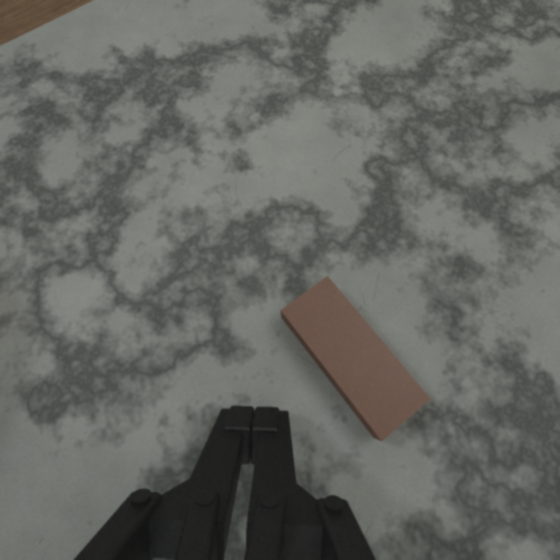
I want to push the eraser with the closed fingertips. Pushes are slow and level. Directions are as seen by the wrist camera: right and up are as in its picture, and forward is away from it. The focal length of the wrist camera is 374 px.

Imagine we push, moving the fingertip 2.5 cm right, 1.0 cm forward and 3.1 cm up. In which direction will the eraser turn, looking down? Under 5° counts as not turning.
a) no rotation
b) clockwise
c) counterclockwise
b

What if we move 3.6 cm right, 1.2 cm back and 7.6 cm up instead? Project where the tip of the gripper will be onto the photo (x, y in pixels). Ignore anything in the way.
(360, 207)

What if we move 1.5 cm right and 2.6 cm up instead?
(296, 350)
